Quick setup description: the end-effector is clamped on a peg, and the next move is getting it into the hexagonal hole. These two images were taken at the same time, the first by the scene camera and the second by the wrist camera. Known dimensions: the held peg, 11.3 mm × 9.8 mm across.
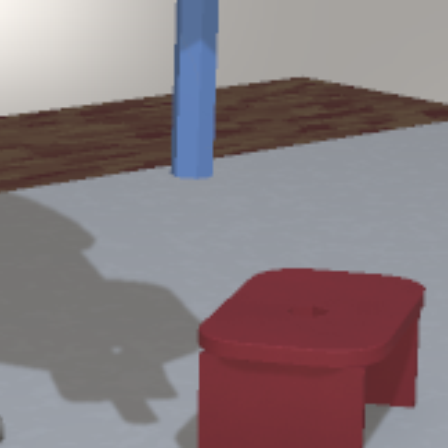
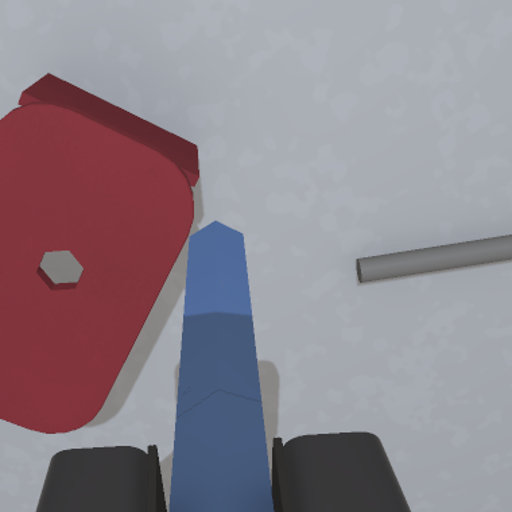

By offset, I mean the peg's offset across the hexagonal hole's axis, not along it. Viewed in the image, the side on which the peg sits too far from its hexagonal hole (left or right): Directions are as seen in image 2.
Right
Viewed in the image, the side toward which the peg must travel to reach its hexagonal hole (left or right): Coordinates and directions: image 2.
Left
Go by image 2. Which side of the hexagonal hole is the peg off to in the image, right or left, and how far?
Right, 31.5 mm
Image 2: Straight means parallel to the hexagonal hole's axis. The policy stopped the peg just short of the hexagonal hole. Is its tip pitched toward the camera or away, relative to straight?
Its tip is pitched toward the camera.
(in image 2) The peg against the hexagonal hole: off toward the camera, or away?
toward the camera
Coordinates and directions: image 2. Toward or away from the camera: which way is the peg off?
Toward the camera
